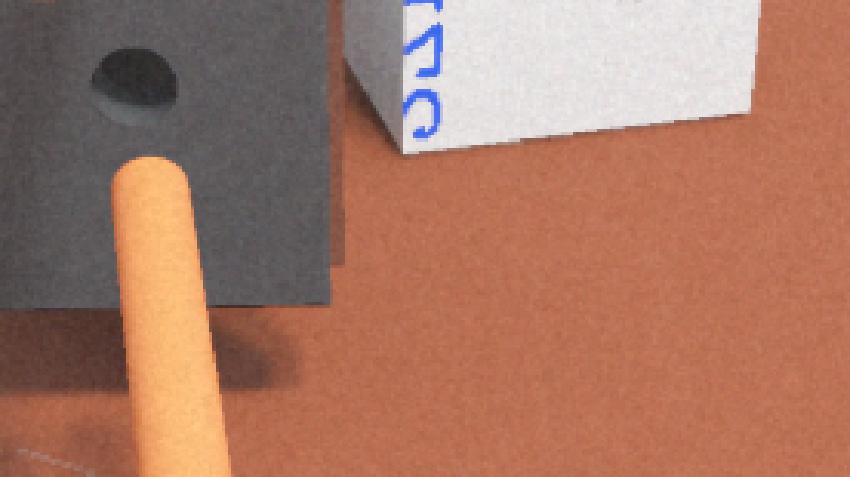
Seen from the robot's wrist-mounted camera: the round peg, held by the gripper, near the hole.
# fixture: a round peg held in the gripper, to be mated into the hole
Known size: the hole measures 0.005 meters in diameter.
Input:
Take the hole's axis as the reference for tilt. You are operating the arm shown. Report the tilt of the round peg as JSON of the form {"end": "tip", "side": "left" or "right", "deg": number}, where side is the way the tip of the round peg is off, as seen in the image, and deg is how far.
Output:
{"end": "tip", "side": "left", "deg": 5}

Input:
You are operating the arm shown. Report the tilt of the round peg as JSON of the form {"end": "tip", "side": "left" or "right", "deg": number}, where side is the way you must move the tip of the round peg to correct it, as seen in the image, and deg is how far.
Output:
{"end": "tip", "side": "right", "deg": 5}

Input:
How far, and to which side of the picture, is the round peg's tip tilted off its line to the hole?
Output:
5° to the left

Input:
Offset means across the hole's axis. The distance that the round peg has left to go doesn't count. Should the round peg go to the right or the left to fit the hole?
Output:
It should go to the left.

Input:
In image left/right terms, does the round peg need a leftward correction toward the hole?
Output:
Yes
